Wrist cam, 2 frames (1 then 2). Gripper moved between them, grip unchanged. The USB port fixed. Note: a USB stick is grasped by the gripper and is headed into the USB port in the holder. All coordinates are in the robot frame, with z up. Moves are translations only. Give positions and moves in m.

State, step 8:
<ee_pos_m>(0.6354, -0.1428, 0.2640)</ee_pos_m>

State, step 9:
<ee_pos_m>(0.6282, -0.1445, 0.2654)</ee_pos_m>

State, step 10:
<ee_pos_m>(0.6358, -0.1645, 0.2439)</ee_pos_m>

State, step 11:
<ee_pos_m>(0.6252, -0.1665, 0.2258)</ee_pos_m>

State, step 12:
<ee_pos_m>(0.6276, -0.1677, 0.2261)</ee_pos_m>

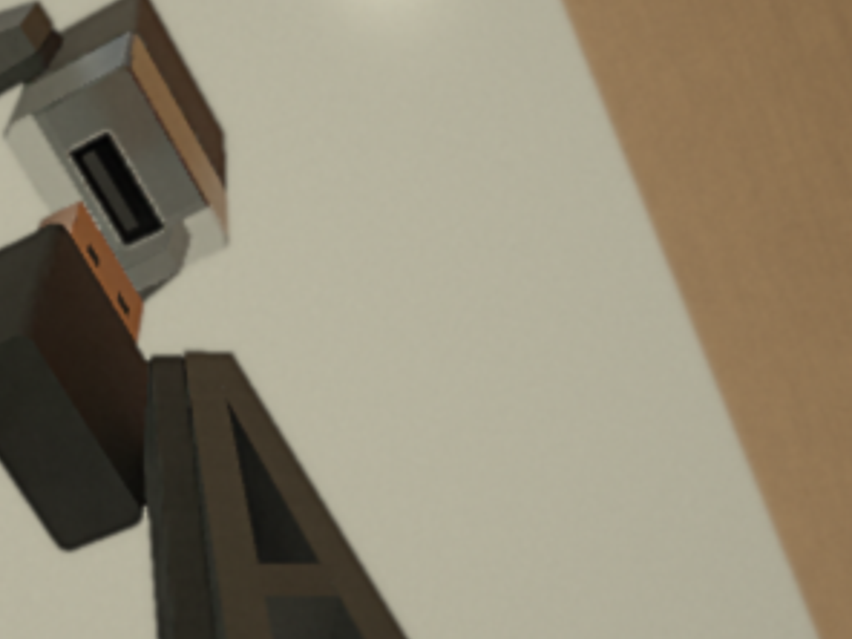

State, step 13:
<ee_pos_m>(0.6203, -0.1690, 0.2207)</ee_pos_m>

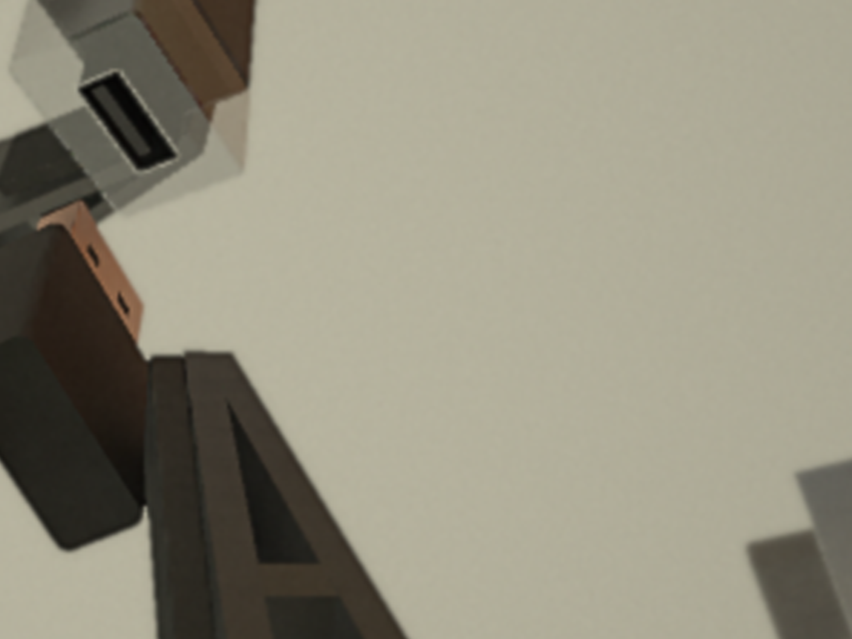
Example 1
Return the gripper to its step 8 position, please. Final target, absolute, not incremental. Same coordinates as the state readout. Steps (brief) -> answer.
Now at (0.6203, -0.1690, 0.2207)
Move by (0.0151, 0.0262, 0.0433)
x: 0.6203 + 0.0151 = 0.6354
y: -0.1690 + 0.0262 = -0.1428
z: 0.2207 + 0.0433 = 0.2640
Answer: (0.6354, -0.1428, 0.2640)

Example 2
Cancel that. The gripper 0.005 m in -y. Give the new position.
(0.6203, -0.1740, 0.2207)
